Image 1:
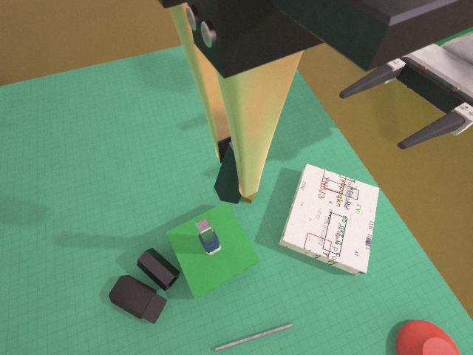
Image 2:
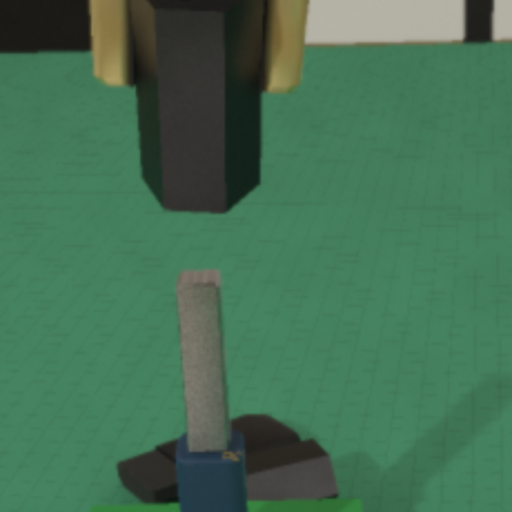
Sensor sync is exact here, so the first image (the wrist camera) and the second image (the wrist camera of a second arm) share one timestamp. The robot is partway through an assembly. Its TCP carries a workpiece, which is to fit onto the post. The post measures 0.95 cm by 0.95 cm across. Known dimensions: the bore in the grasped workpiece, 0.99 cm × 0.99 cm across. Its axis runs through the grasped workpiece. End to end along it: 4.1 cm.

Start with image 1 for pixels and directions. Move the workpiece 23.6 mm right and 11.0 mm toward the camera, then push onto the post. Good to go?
No. That move goes the wrong way. Swing the workpiece's back end 18 deg left and 9 deg toward the camera, pivoting on its leading end. Twist it 26 deg clockwise, as seen from its back end. Move the workpiece 23.6 mm left and 11.0 mm toward the camera. Then slide it straight on.

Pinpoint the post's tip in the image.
(203, 225)

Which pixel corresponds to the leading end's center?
(230, 190)

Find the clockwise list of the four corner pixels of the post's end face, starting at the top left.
(196, 223), (205, 218), (210, 227), (200, 232)

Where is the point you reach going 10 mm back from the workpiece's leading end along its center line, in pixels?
(233, 181)

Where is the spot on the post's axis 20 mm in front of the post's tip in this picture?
(199, 217)

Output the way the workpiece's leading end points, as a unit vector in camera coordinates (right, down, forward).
[-0.27, 0.62, 0.74]

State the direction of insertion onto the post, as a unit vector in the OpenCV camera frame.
[-0.01, 0.45, 0.89]

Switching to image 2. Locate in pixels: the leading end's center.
(200, 181)

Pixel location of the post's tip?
(197, 276)

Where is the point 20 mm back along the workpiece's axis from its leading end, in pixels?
(198, 90)

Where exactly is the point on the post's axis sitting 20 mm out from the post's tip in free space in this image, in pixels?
(191, 188)

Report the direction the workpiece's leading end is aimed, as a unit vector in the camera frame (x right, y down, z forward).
[0.00, 0.73, 0.68]

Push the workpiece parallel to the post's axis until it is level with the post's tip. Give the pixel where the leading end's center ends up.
(210, 320)

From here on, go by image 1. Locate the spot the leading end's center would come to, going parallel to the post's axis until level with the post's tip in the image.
(230, 205)
